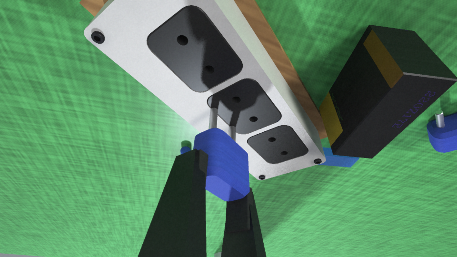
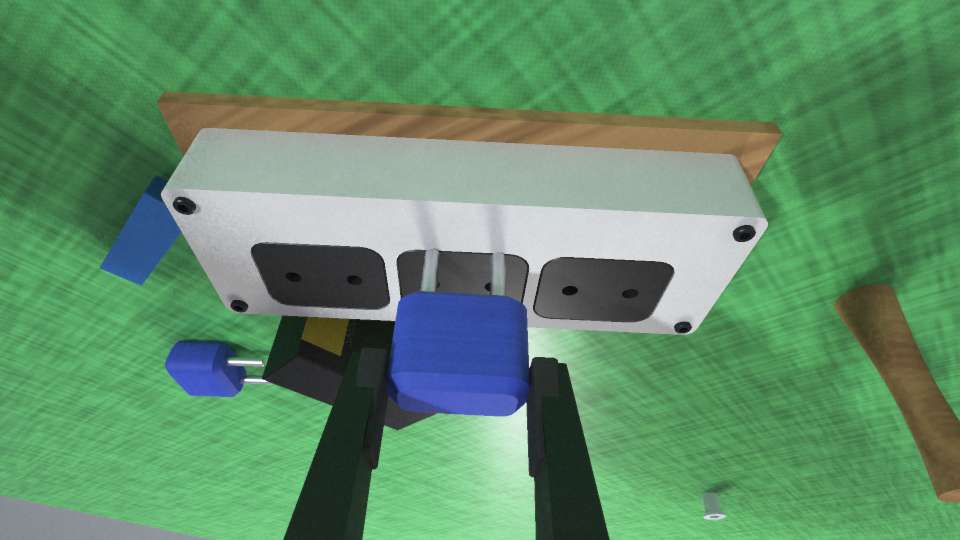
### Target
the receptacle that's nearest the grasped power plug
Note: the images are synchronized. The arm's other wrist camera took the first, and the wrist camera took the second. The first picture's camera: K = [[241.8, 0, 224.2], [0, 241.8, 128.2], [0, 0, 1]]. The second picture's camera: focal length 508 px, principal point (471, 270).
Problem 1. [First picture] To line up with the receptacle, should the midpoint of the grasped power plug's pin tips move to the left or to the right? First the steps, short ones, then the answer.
Leading end at (223, 119), receptacle at (245, 109)
Gap along the axis ≈ 0.2 mm
Pushed straight in, it lands at (223, 118)
Its miss has a component of 21.7 px to the left
Scale that way ≈ 1.7 px/mm
Offset = 21.7 / 1.7 = 12.8 mm
Answer: Right

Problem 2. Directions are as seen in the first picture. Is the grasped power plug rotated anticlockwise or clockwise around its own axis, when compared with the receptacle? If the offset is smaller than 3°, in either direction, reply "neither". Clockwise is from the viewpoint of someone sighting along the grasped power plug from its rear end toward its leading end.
neither

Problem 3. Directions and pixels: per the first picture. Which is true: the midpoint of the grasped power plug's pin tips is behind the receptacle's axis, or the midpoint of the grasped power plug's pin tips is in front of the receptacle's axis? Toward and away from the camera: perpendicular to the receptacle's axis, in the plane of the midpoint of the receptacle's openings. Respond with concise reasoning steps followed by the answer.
The first picture: leading end at (223, 119), receptacle at (245, 109)
The second picture: leading end at (465, 254), receptacle at (462, 285)
Let g be the gap along the axis, d the offset away from the first picture's camera, and s the offset to the right in the first picture
s ≈ -12.8 mm
In the first picture it looks 5.0 mm out along the axis: 0.72 g + 0.7 d + 0.04 s = 5.0
In the second picture it looks -9.0 mm out along the axis: 0.79 g - 0.33 d + 0.51 s = -9.0
Solving: g = 0.1 mm, d = 7.8 mm
Answer: Behind
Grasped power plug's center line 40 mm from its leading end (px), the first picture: (221, 178)
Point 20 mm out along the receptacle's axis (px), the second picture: (459, 340)
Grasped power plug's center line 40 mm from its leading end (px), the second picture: (458, 380)
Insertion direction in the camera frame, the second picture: [0.03, -0.77, 0.63]
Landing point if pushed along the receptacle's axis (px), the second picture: (465, 254)
